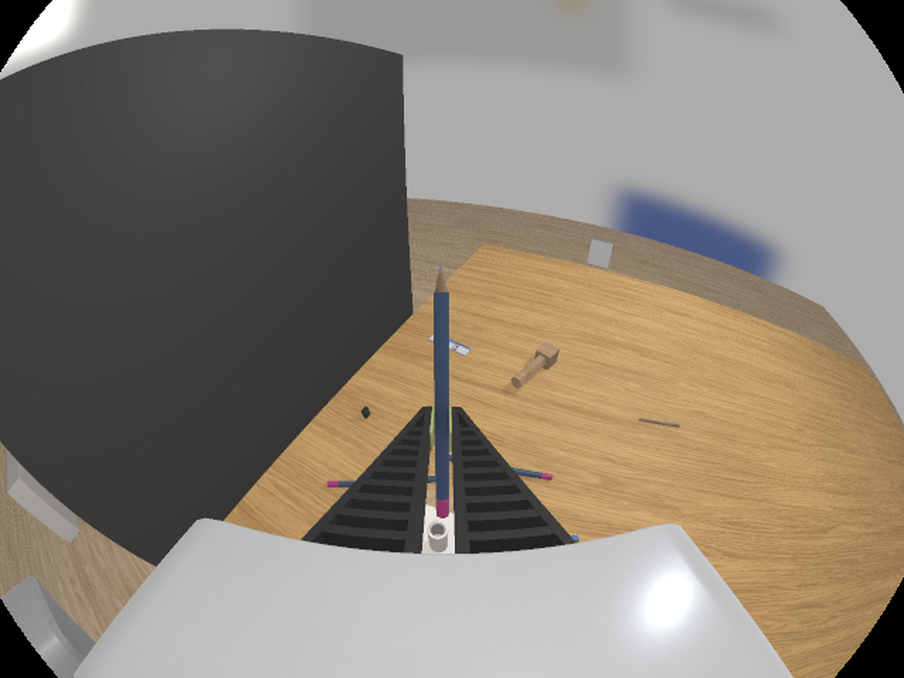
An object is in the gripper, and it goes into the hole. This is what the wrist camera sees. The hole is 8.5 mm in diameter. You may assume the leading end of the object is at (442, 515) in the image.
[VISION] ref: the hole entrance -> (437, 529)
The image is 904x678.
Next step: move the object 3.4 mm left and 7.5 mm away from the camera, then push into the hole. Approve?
Not yet. That move goes the wrong way. Tilt the object's upper end 29 degrees towards the camera, pivoting on its bottom. Shift the object 3.4 mm left and 7.5 mm towards the camera. Then slide it straight in.
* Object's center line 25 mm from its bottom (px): (442, 482)
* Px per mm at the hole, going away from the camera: 1.5
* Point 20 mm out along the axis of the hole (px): (436, 518)
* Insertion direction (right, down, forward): [0.00, 0.80, 0.60]
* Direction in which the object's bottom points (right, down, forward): [0.00, 0.99, 0.12]

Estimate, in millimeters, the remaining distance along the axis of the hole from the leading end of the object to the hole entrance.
Unclear from this far: about 0 to 22 mm. A closer look would settle it.
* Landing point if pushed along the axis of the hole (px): (442, 518)
